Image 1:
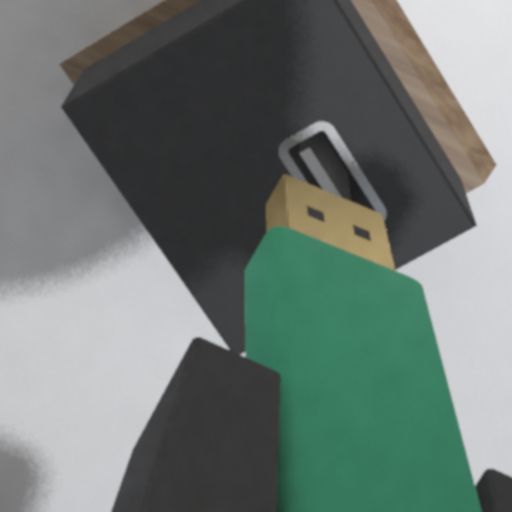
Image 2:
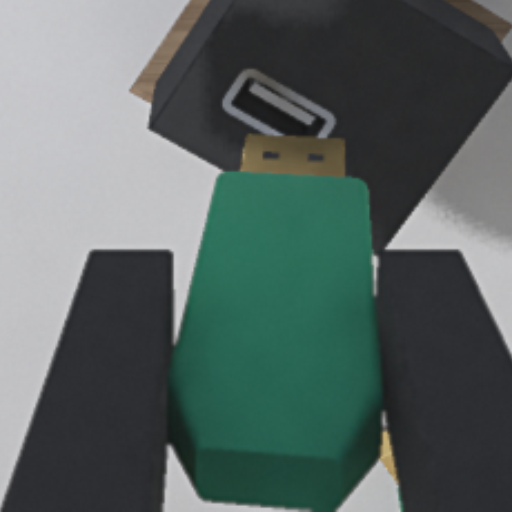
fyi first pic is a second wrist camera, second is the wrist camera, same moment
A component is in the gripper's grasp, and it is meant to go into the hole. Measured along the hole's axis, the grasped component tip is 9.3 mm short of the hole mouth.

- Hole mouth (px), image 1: (332, 182)
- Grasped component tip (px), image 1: (324, 209)
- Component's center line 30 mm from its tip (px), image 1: (353, 415)
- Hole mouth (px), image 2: (278, 112)
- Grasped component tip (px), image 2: (295, 152)
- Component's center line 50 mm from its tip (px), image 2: (268, 469)
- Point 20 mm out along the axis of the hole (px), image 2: (287, 199)
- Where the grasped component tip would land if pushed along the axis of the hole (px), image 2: (290, 115)
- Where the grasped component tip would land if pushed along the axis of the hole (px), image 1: (322, 173)
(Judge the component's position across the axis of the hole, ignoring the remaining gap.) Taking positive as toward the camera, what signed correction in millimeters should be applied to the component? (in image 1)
-1 mm
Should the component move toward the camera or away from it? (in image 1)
away
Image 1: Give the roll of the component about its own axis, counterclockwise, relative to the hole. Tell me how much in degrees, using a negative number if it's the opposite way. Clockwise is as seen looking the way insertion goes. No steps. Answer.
32
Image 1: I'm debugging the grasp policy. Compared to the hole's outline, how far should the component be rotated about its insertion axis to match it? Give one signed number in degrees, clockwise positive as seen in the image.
32°
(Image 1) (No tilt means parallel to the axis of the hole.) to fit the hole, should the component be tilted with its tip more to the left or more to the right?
right
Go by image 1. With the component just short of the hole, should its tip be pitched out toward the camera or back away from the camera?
Back away from the camera
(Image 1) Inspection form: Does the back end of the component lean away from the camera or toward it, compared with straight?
The back end leans 7° away from the camera.
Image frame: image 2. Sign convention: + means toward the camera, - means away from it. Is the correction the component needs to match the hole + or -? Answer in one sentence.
The correction is +.
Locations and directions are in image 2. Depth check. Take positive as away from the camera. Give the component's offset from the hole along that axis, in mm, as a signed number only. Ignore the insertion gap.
+1
